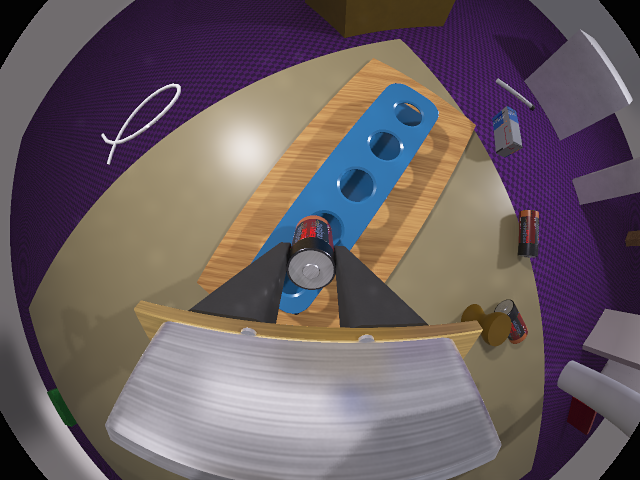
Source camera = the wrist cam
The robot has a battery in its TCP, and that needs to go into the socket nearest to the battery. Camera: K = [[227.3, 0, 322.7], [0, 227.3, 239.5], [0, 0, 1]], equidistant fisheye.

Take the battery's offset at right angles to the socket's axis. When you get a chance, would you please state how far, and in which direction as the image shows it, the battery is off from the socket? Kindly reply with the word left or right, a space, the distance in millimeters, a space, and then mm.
left 7.3 mm
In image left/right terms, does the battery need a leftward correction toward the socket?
No
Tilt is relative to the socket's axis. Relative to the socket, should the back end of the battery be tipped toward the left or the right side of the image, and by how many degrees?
Toward the left side, 2 degrees
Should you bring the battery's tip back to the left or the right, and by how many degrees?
The right, 2°
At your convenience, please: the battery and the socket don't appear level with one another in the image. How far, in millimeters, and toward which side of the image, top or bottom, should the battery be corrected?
Toward the top, 1.9 mm
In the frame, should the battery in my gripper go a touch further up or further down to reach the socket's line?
up
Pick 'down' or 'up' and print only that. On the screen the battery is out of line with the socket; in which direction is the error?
down
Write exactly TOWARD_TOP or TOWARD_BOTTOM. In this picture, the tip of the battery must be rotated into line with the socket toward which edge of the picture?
TOWARD_BOTTOM
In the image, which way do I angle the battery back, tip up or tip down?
Tip down
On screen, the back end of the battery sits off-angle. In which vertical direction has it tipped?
Down
